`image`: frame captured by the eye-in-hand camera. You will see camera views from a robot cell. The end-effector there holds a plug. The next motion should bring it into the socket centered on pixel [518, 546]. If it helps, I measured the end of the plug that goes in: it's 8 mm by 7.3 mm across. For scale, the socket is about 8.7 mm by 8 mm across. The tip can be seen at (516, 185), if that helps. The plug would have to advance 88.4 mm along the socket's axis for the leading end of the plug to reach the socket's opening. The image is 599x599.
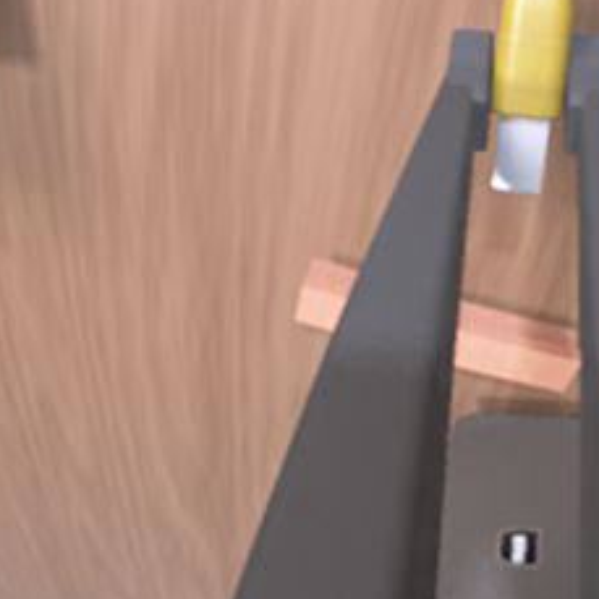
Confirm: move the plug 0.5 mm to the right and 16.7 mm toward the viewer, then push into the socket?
Not yet. Tilt the plug's back end 6.6° to the left and 24.2° toward the viewer, pivoting on its tip. Then make that move, and slide it straight in.

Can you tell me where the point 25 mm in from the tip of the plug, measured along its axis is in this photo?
(535, 28)

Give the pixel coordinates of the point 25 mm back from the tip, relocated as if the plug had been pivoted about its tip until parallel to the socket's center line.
(516, 48)

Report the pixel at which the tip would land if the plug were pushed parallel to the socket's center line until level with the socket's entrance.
(516, 483)
